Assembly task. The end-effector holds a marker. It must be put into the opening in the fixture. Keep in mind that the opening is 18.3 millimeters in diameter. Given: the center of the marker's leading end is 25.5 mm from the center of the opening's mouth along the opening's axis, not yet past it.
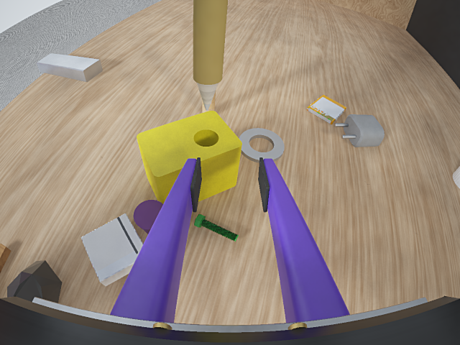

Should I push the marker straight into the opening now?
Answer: Yes. It's lined up and straight, so guide it straight in.

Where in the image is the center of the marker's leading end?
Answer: [206, 109]

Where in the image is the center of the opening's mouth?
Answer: [206, 137]

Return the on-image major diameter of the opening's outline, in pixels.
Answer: 25 px

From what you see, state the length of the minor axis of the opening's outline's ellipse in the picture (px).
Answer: 17 px

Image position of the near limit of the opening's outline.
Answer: [206, 146]

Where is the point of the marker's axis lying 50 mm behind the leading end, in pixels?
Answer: [209, 38]

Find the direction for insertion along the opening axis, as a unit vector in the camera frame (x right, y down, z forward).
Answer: [-0.07, 0.64, 0.77]

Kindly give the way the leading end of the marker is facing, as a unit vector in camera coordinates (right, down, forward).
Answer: [-0.07, 0.63, 0.77]

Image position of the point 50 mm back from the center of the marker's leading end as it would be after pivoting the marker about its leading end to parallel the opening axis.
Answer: [208, 38]

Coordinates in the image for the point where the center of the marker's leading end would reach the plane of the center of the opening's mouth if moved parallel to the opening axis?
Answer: [206, 138]
